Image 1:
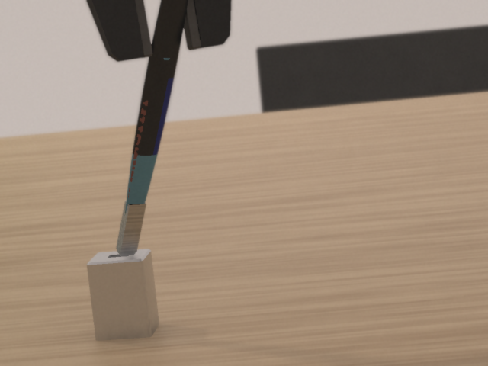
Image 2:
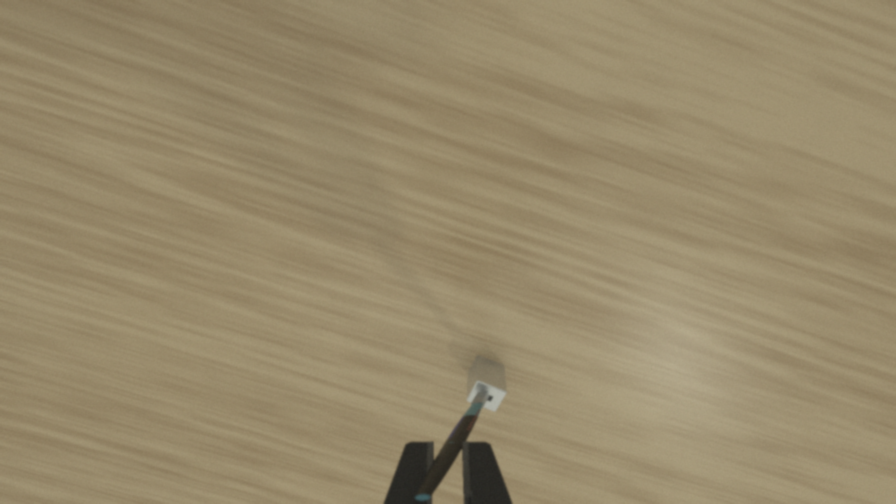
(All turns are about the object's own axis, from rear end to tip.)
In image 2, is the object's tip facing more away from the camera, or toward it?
away

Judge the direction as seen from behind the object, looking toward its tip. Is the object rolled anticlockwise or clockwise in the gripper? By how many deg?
anticlockwise, 13 degrees
